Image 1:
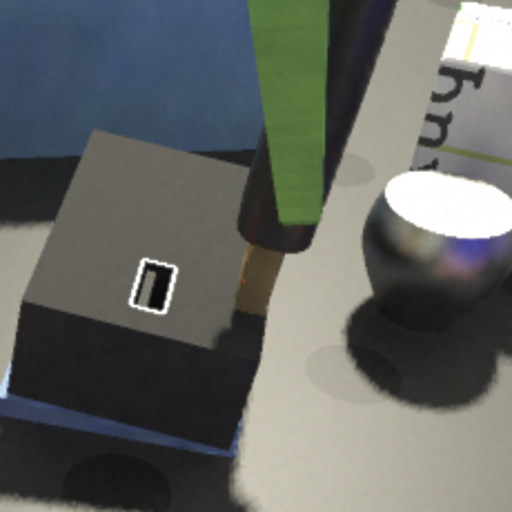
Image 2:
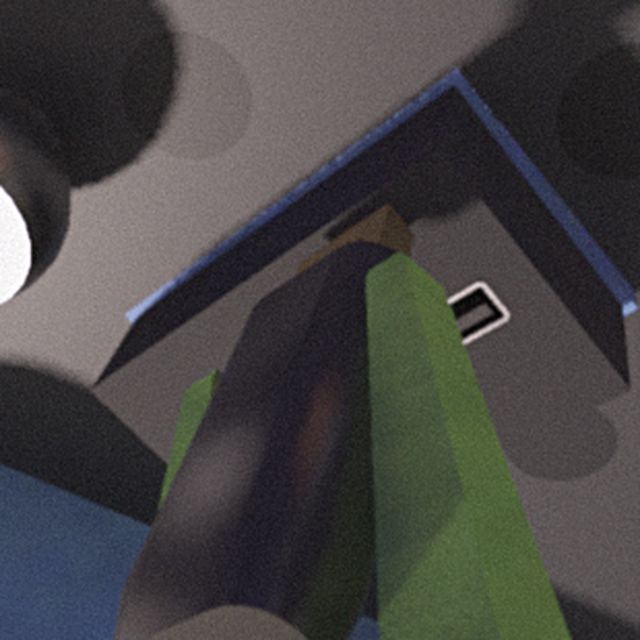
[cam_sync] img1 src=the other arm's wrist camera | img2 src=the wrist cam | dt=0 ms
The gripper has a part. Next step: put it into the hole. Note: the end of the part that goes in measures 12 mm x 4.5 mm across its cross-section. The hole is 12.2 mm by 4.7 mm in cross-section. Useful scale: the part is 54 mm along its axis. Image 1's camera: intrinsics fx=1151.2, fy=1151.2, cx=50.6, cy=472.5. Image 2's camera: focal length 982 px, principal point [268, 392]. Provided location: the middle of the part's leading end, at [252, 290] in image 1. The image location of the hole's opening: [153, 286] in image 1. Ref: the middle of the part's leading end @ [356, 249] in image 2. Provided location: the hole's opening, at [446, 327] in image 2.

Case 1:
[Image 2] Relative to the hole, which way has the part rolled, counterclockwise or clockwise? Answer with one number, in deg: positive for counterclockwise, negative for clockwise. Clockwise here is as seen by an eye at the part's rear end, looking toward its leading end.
0
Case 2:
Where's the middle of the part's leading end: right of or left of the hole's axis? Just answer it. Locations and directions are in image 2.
Left
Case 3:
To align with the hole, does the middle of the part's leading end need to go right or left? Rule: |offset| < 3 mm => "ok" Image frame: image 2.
Right
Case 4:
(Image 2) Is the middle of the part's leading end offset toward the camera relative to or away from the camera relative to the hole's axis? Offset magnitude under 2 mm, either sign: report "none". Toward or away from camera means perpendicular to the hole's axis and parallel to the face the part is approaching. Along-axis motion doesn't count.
Toward
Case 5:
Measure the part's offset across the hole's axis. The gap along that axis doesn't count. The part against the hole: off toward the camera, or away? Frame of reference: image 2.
toward the camera
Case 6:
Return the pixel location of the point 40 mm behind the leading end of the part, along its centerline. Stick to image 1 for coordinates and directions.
[340, 23]
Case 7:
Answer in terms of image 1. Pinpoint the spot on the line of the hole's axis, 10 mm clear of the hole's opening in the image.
[168, 228]
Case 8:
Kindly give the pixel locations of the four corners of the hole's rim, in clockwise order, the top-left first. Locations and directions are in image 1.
[144, 260], [174, 268], [163, 313], [131, 304]
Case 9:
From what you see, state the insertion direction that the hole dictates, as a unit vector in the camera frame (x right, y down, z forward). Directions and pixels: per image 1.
[-0.15, 0.71, 0.69]
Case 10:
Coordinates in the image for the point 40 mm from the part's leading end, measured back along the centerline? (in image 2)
[265, 519]
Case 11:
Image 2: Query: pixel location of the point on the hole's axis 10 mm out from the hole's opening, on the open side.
[437, 381]
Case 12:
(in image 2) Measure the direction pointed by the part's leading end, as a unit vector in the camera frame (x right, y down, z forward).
[0.23, -0.59, 0.77]
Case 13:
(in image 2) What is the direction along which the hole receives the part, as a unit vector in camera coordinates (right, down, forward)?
[0.23, -0.59, 0.77]
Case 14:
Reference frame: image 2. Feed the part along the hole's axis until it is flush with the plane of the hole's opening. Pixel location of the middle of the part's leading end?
[360, 236]
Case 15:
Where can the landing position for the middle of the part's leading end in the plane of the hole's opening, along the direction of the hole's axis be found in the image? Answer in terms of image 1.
[247, 306]
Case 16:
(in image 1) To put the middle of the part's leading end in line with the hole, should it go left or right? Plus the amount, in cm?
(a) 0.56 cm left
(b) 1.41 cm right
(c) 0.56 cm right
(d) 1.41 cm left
d
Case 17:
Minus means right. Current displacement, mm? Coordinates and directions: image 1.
-14.1 mm
